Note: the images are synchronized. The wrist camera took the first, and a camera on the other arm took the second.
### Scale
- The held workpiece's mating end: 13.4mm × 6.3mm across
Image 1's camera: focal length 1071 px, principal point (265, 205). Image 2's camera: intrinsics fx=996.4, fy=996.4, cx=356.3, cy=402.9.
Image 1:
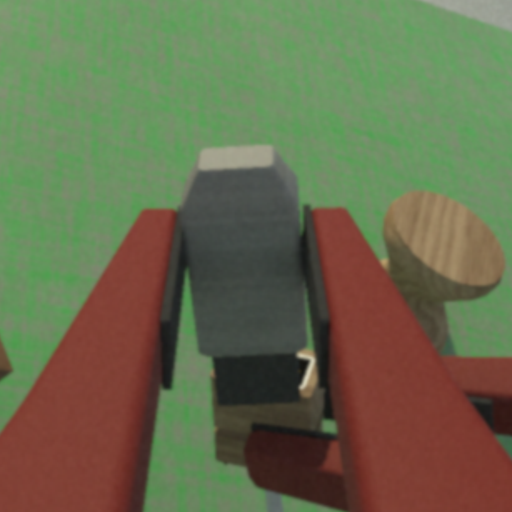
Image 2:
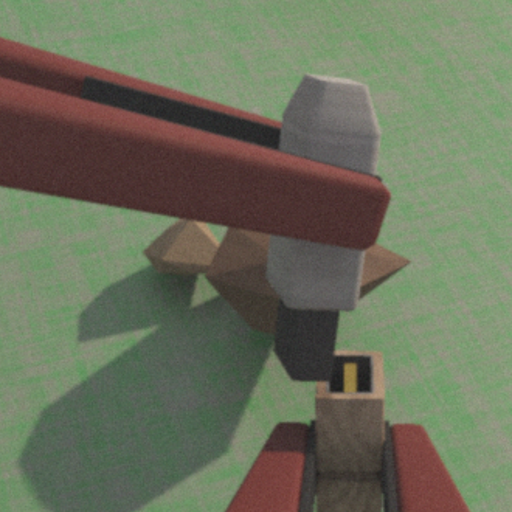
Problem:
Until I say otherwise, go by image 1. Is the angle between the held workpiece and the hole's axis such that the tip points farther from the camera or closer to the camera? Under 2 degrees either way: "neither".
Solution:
closer

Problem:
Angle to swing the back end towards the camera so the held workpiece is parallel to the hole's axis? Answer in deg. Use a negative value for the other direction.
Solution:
+8

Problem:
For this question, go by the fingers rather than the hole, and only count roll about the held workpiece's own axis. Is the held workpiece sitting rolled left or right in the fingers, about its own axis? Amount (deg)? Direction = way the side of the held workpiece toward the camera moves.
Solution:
left, 2 degrees

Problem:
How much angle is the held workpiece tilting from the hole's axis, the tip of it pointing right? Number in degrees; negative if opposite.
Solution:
+3

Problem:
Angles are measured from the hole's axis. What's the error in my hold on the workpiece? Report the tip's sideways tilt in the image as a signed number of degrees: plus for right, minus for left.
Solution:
3°

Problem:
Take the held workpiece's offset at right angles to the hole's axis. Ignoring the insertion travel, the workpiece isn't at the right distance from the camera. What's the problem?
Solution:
It's too close to the camera.

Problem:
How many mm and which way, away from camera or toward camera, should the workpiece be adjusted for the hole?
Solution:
7.7 mm away from the camera.

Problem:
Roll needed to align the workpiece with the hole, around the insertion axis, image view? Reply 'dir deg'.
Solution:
cw 16
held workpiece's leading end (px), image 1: (259, 393)
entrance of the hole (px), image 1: (268, 364)
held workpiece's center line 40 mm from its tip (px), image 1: (238, 178)
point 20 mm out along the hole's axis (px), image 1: (266, 276)
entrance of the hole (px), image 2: (350, 373)
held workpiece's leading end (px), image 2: (301, 366)
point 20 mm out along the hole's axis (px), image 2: (352, 253)
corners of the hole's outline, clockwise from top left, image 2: (330, 355), (370, 356), (372, 393), (328, 392)
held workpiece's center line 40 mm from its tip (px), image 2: (332, 105)
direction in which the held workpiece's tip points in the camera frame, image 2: [-0.13, 0.92, 0.36]
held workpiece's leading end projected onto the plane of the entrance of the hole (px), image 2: (301, 375)
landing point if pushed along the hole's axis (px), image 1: (259, 399)
